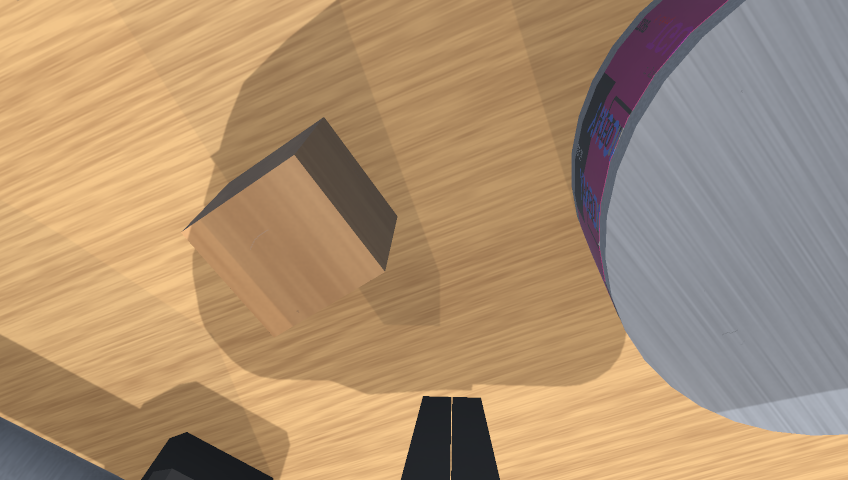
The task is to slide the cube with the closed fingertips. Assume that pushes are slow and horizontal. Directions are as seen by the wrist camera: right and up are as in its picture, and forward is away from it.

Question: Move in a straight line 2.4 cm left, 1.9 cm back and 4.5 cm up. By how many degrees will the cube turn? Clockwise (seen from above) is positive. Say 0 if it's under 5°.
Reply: -36
